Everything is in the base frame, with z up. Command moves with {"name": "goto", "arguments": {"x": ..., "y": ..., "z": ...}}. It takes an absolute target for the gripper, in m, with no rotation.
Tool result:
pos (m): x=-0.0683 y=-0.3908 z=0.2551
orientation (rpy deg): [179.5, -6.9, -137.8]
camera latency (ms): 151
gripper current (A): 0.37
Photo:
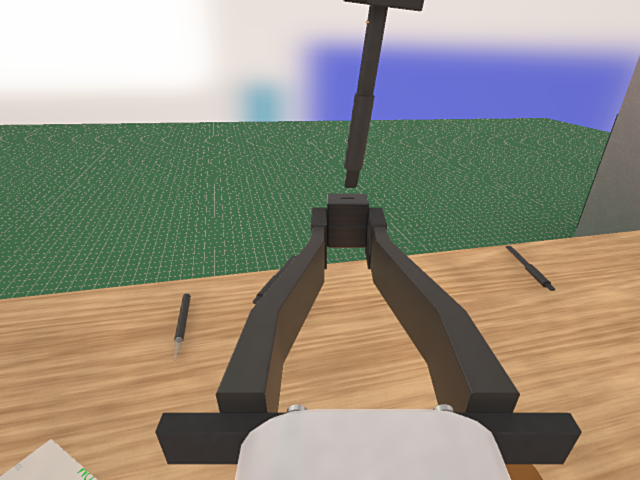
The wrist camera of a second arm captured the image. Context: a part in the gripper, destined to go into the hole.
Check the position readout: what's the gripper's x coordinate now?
-0.0683 m
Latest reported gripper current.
0.37 A
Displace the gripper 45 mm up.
{"name": "goto", "arguments": {"x": -0.0683, "y": -0.3908, "z": 0.3001}}
